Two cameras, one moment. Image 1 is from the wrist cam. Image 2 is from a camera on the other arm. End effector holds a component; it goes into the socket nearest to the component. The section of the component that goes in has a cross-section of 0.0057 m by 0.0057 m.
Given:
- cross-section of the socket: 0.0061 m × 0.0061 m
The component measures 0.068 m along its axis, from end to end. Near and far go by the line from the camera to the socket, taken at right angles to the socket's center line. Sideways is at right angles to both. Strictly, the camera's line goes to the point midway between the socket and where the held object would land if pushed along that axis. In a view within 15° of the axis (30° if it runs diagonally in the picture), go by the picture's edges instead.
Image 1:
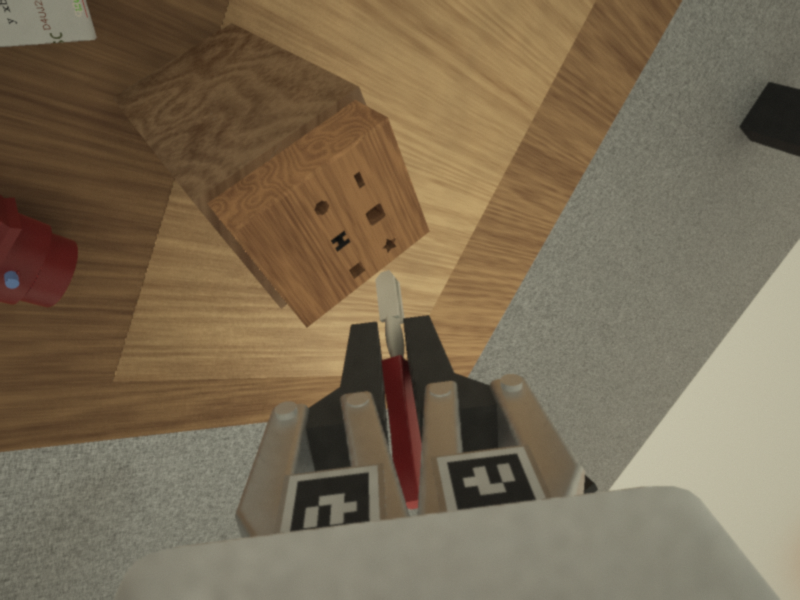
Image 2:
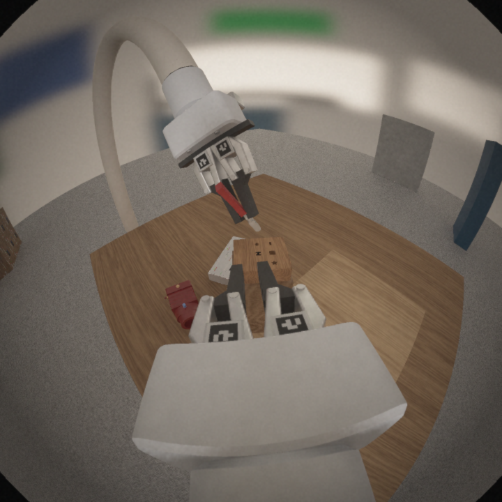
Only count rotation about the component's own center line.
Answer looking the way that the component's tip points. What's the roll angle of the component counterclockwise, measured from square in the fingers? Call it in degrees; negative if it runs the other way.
+20
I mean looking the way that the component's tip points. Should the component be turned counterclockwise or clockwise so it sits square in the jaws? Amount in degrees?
20° clockwise
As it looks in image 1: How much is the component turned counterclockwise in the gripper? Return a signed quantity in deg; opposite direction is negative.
+20
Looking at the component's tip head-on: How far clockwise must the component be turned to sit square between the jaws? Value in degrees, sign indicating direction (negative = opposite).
-20
